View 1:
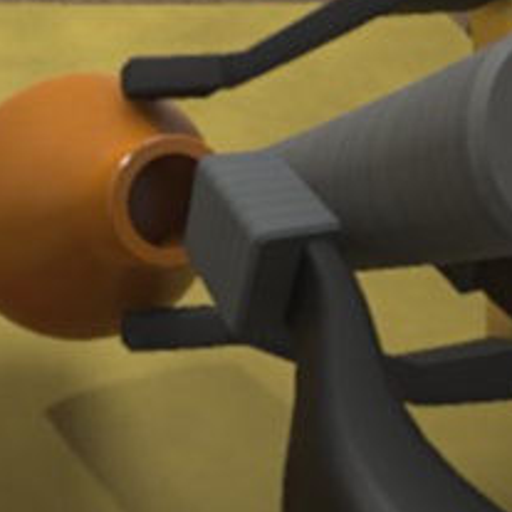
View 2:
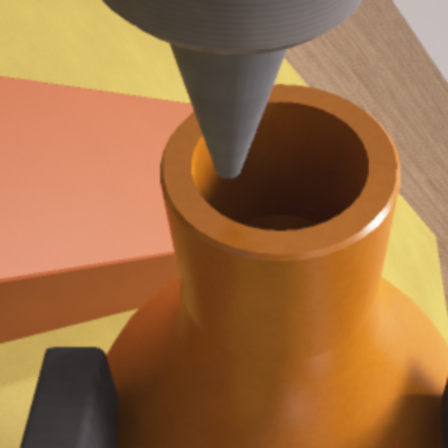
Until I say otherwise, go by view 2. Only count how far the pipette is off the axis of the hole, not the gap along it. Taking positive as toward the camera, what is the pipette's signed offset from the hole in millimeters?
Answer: +4.5 mm
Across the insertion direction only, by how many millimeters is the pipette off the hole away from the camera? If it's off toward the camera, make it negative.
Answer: -4.5 mm
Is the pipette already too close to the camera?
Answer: Yes
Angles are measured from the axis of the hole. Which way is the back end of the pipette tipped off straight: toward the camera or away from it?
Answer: The back end is tipped away from the camera.
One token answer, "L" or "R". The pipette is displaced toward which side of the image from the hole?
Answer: L
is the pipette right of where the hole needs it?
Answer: no
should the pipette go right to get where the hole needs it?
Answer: yes
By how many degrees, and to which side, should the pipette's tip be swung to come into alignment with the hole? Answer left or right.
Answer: 4 degrees, right
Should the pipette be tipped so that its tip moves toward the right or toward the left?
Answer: Its tip should move toward the right.
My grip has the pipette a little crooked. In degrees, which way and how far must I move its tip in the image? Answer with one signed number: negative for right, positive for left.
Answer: -4°
